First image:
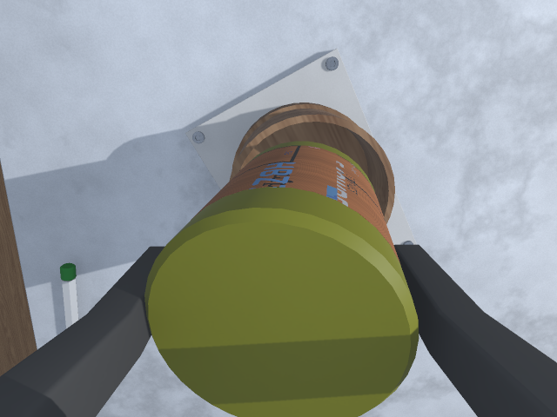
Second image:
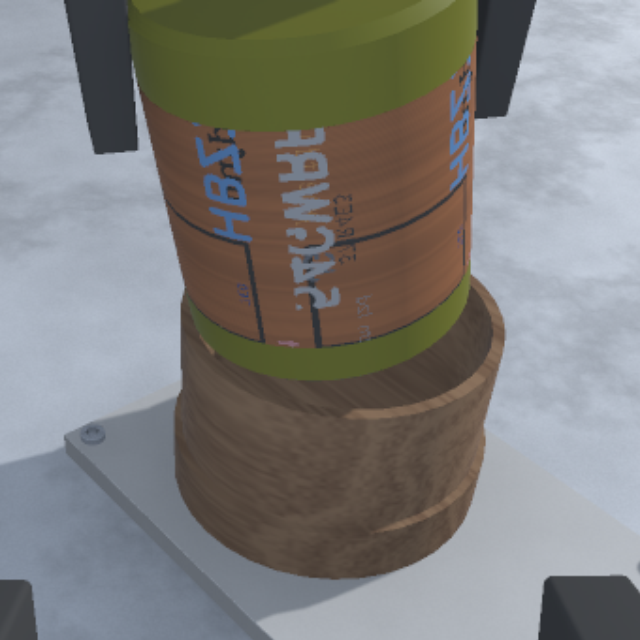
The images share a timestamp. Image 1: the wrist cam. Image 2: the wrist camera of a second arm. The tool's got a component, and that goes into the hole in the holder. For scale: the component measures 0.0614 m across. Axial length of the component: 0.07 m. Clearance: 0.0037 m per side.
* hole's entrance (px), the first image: (311, 201)
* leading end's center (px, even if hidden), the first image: (302, 212)
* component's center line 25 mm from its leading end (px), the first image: (295, 240)
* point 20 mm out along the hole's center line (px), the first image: (317, 219)
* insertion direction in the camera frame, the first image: [-0.03, -0.36, 0.93]
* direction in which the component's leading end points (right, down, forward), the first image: [0.15, -0.38, 0.91]
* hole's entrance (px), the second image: (343, 311)
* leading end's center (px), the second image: (328, 292)
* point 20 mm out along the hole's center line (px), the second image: (352, 235)
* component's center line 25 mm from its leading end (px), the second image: (318, 194)
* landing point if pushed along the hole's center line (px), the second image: (325, 319)
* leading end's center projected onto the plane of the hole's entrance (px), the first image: (300, 206)
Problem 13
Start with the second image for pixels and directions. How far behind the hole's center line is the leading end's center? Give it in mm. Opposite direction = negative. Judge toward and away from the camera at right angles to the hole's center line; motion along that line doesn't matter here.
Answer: -4
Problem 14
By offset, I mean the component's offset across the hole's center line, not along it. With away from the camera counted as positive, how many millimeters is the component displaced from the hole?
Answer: -4 mm
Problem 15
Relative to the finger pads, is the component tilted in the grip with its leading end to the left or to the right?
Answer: right
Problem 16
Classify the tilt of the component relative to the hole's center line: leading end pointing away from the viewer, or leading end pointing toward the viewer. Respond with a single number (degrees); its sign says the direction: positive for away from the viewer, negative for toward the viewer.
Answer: 5
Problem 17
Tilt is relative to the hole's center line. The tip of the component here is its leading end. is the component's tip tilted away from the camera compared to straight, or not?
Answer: yes
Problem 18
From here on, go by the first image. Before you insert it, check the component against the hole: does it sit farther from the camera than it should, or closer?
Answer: Farther
